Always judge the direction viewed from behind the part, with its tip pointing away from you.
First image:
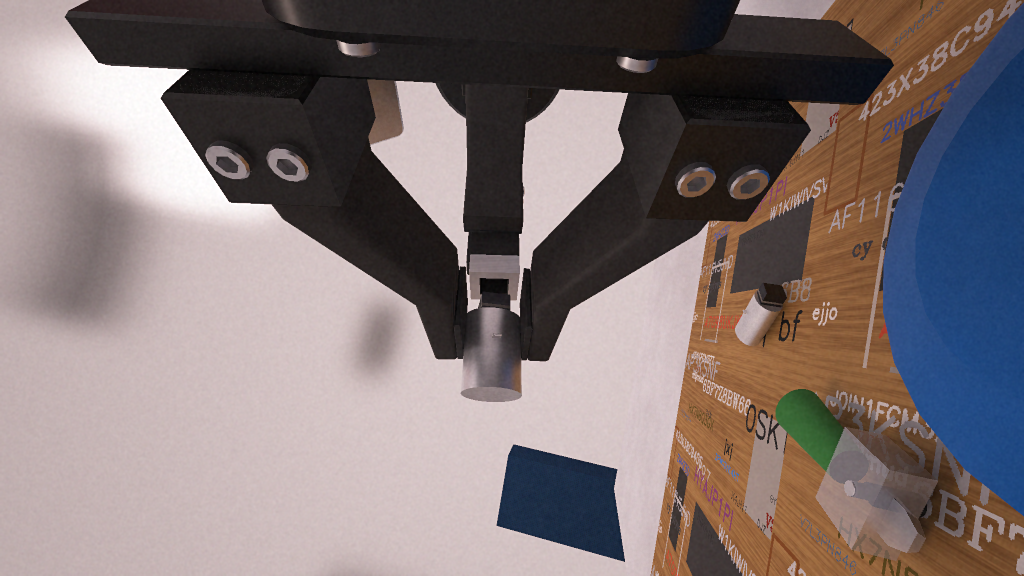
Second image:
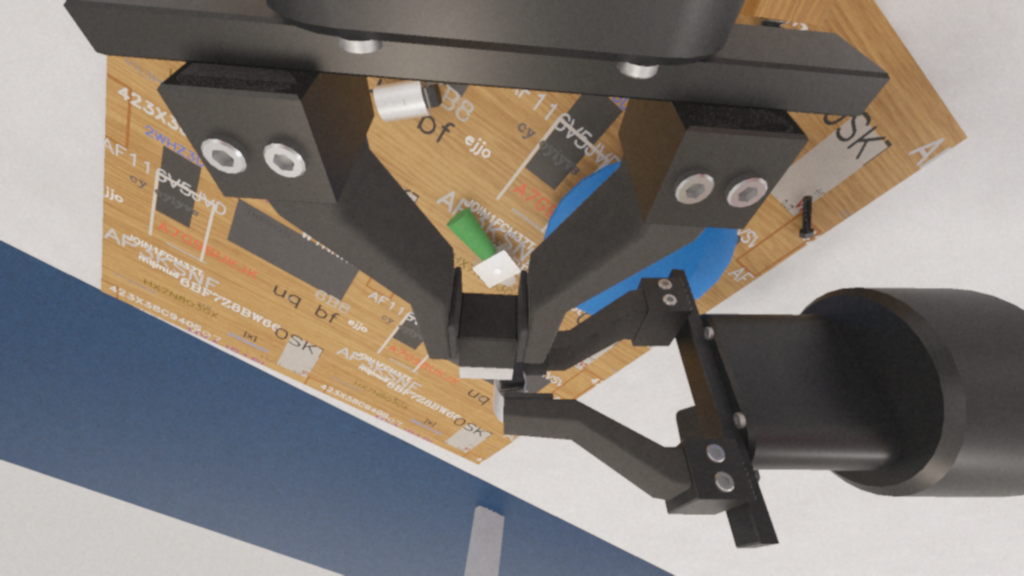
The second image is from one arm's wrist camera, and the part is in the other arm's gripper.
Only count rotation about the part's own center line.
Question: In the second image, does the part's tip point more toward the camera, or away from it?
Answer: Toward
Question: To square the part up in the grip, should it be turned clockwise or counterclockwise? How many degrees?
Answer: 10° counterclockwise
